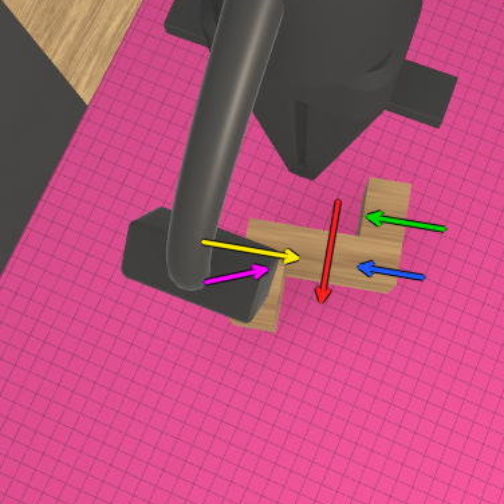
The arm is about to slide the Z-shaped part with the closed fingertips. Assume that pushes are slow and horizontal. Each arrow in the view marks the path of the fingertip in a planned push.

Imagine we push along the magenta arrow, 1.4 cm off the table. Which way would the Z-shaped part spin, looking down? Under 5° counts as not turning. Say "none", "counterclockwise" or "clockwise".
none
